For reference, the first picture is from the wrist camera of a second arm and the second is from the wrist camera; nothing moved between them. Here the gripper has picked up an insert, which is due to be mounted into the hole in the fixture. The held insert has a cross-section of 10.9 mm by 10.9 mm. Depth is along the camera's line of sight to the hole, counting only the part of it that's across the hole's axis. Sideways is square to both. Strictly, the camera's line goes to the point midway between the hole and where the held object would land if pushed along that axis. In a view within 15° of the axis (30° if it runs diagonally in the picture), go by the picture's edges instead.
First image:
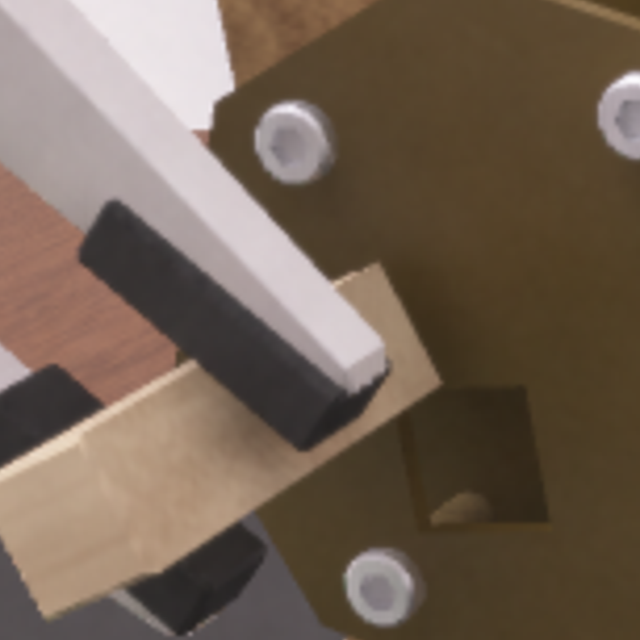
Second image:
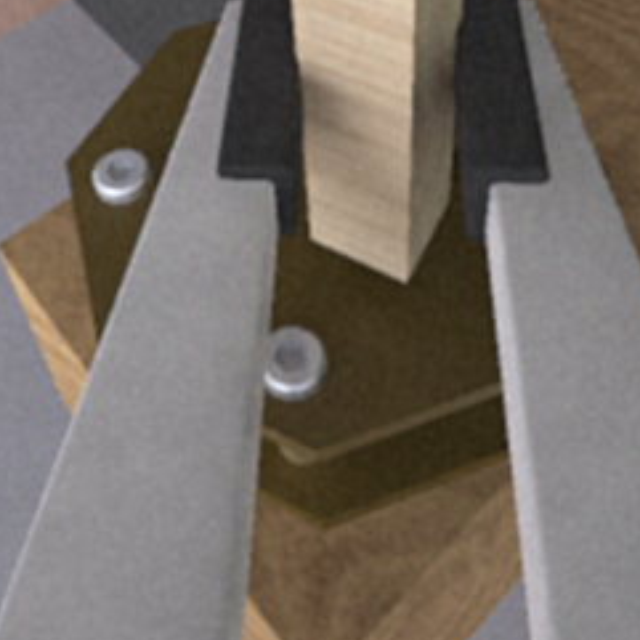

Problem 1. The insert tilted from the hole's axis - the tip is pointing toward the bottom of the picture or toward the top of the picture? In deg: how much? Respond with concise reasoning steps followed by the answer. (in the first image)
Tip at (361, 345)
30 mm back along its center line: (162, 468)
If it were straight, that would be at (165, 468)
The difference has a component of 1.7 px toward the top of the picture
At about 13.81 px/mm, that's 1.7 / 13.81 = 0.1 mm
Its rear end leans asin(0.1 / 30) = 0° that way
Answer: 0°
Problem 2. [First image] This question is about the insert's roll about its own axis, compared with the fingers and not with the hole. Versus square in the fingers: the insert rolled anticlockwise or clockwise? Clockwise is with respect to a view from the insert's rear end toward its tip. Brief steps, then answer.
Across its tip, its midline runs from (332, 290) to (390, 400)
Square in the fingers, that would run from (315, 305) to (407, 385)
So it's rolled about 26° clockwise
Answer: Clockwise
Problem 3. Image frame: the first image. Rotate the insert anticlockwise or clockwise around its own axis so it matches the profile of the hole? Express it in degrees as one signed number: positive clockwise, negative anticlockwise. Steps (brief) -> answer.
Across its tip, its midline runs from (332, 290) to (390, 400)
Matched to the hole, that would run from (349, 285) to (373, 404)
So it's rolled about 20° anticlockwise
Answer: 20
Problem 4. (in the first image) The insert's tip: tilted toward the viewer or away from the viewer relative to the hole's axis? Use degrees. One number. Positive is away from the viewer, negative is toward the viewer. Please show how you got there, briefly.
If it were straight, the insert would be seen about 34° from end-on
It's seen about 35° from end-on
Its rear end leans 35 - 34 = 1° away from the viewer, so its tip points toward the viewer
Answer: -1
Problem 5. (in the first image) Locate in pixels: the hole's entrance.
(470, 460)
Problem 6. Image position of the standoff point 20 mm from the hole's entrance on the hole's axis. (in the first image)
(353, 546)
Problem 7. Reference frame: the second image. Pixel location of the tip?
(380, 222)
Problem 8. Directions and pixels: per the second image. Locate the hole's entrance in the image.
(412, 154)
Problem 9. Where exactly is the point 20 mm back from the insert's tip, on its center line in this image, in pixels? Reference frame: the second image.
(380, 96)
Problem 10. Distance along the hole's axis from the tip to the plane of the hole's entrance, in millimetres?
3.6 mm
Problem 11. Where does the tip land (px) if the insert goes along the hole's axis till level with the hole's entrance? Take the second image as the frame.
(381, 242)
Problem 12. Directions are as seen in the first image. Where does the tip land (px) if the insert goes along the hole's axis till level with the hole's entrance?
(382, 332)
